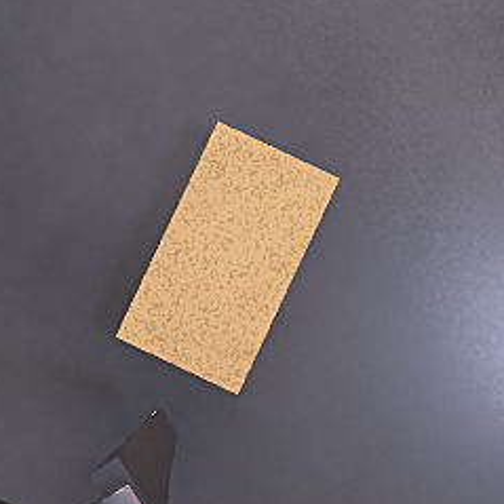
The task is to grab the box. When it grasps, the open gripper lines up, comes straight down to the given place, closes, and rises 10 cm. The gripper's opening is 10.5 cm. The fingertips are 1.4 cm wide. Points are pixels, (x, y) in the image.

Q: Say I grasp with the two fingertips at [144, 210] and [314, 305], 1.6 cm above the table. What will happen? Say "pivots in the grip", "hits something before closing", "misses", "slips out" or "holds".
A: holds
